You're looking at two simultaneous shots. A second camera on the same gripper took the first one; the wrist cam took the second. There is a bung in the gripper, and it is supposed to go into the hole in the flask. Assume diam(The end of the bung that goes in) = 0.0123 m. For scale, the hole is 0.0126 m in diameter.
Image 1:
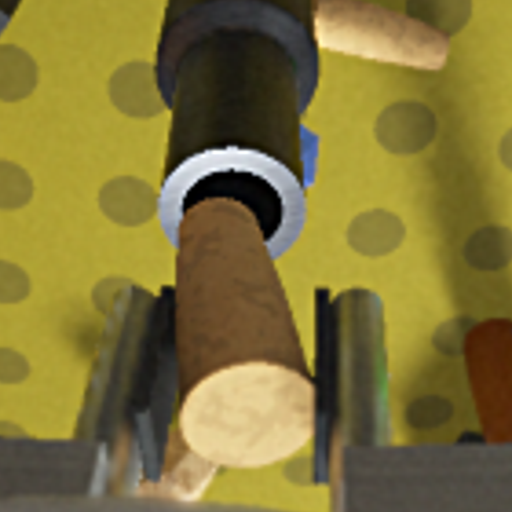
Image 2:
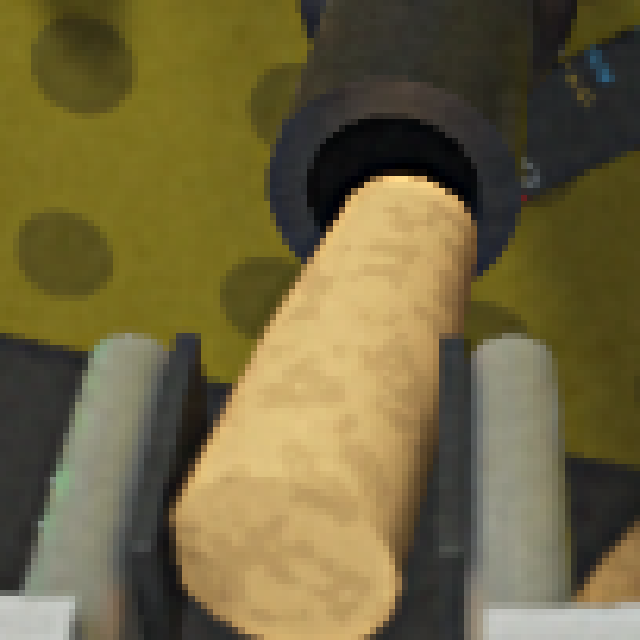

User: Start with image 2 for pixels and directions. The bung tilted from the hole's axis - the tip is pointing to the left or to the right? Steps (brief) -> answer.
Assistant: Tip at [409, 236]
30 mm back along its center line: [292, 534]
If it were straight, that would be at [356, 513]
The difference has a component of 59.3 px to the left
At about 18.26 px/mm, that's 59.3 / 18.26 = 3.2 mm
Its tail end leans asin(3.2 / 30) = 6° that way, so its tip points to the right
Final answer: Right

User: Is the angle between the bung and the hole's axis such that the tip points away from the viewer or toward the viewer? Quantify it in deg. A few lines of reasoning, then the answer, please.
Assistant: If it were straight, the bung would be seen about 31° from end-on
It's seen about 36° from end-on
Its tail end leans 36 - 31 = 5° away from the viewer, so its tip points toward the viewer
Final answer: Toward, 5°
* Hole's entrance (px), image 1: [232, 211]
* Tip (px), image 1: [217, 233]
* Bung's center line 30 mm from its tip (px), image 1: [247, 400]
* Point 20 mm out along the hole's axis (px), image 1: [229, 319]
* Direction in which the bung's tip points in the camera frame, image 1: [-0.18, -0.52, 0.84]
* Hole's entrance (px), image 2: [392, 194]
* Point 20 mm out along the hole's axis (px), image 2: [359, 350]
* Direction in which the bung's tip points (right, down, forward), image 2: [0.20, -0.54, 0.82]
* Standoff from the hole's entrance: 5.0 mm
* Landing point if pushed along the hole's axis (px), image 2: [415, 201]
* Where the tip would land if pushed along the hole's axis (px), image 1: [218, 209]

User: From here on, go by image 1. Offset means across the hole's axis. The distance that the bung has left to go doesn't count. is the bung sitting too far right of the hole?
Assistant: no

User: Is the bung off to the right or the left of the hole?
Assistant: It's off to the left.
